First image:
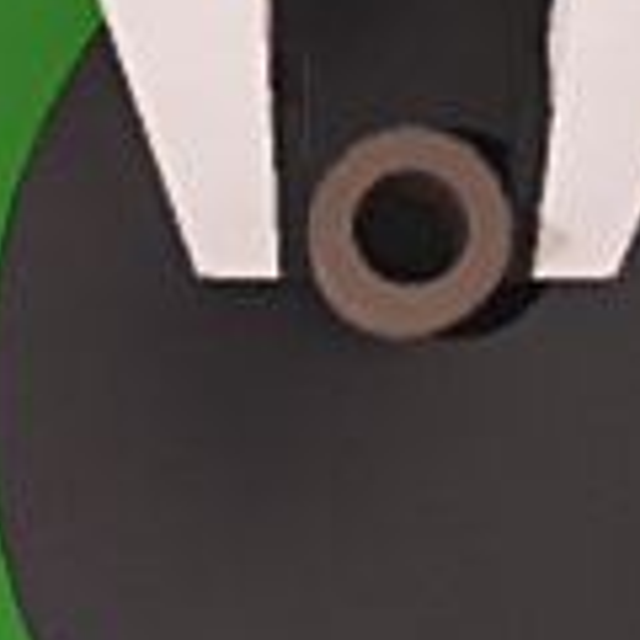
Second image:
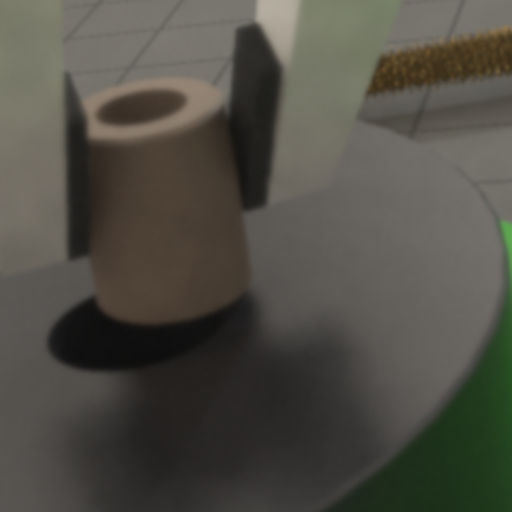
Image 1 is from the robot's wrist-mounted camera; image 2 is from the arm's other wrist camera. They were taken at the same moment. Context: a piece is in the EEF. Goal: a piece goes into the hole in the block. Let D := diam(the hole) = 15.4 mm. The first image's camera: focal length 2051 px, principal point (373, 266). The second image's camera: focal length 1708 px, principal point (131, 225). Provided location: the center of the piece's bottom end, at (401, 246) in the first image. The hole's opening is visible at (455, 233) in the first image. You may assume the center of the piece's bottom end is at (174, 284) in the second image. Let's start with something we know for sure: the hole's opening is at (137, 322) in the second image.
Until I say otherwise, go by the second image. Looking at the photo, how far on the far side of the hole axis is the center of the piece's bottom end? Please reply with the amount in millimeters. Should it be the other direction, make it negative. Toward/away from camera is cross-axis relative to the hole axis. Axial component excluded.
+1.8
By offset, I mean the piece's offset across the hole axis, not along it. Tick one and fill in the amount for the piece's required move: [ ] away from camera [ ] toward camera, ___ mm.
Toward camera, 1.8 mm
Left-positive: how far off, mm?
-3.7 mm
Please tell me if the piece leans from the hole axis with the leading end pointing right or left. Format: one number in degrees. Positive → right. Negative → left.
-2
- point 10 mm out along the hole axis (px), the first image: (470, 223)
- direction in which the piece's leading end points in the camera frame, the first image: [-0.02, 0.06, 1.00]
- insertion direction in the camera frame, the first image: [-0.06, 0.06, 1.00]
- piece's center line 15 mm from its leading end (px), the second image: (142, 117)
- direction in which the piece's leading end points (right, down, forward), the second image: [0.18, 0.89, 0.41]
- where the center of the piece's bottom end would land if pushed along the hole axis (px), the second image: (179, 302)
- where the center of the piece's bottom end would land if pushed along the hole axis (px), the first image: (399, 247)
